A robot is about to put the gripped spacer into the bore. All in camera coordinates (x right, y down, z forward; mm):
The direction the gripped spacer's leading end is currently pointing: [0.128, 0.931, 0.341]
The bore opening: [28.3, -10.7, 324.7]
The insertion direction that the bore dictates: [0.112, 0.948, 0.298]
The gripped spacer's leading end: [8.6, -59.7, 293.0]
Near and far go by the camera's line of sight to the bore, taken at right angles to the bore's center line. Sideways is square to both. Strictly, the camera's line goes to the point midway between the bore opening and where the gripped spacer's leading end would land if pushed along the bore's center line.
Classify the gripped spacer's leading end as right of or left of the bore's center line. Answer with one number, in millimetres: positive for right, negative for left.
-13
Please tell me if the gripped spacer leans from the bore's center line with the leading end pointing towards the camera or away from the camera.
Away
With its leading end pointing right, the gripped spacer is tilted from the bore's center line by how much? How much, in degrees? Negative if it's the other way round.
1
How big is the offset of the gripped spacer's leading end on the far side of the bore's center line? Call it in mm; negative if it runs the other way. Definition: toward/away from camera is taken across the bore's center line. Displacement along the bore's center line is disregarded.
-16
